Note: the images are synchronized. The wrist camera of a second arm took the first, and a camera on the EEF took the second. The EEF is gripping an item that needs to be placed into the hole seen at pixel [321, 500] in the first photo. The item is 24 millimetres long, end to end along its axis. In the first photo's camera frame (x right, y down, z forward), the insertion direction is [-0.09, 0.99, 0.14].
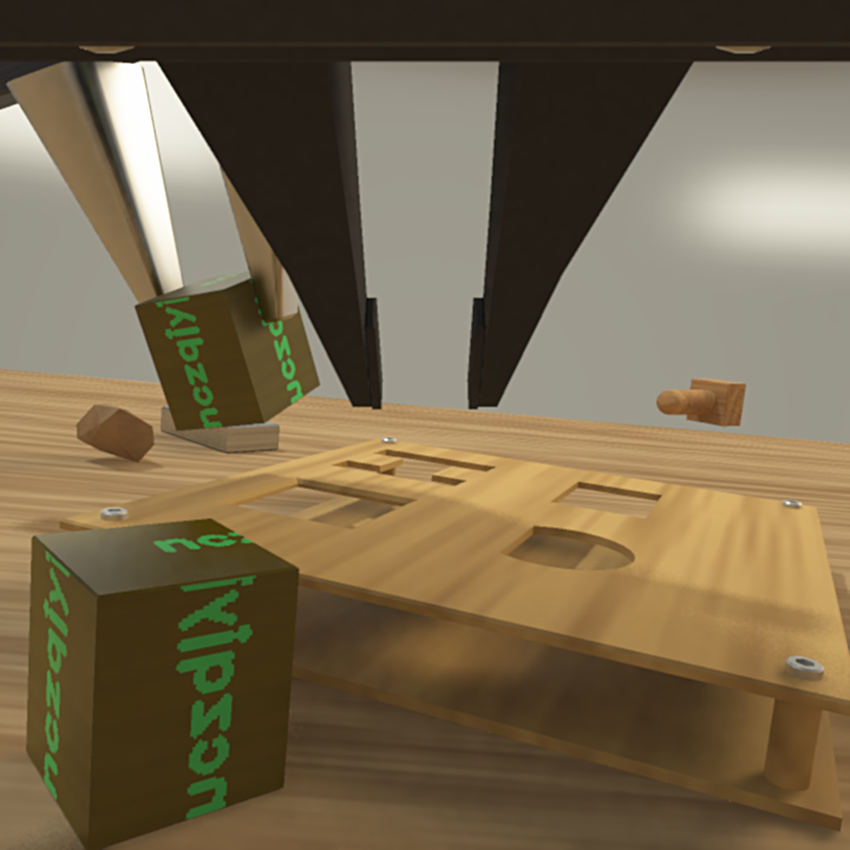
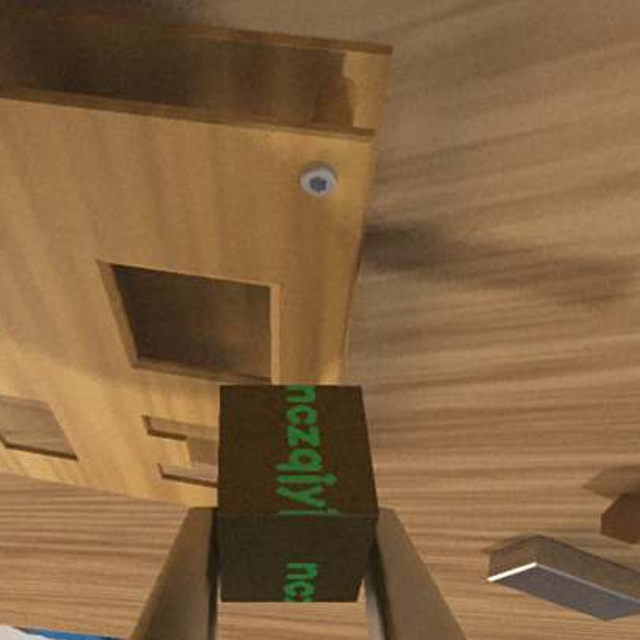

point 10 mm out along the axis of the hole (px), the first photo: (325, 446)
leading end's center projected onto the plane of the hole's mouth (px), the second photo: (304, 355)
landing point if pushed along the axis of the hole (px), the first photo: (245, 483)
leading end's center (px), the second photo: (286, 435)
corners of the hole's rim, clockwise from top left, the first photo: (226, 501), (298, 479), (408, 499), (349, 525)
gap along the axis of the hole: 14.7 mm
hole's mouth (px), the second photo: (195, 331)
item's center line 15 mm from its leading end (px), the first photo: (227, 332)
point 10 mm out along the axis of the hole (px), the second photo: (180, 384)
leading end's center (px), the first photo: (250, 408)
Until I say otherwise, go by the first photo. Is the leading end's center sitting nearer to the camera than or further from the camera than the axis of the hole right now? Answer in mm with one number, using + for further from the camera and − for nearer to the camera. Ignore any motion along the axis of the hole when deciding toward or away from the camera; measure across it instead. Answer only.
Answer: 10.8
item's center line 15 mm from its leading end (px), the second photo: (290, 509)
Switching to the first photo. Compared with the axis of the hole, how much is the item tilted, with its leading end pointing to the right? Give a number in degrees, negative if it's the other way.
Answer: 19
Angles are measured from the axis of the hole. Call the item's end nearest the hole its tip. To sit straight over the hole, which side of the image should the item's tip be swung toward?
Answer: Left
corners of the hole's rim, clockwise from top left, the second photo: (106, 266), (269, 290), (270, 385), (136, 364)
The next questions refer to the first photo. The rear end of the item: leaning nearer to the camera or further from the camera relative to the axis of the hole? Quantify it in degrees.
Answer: 8° nearer
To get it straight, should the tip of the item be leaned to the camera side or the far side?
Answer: Lean it 8° to the camera side.
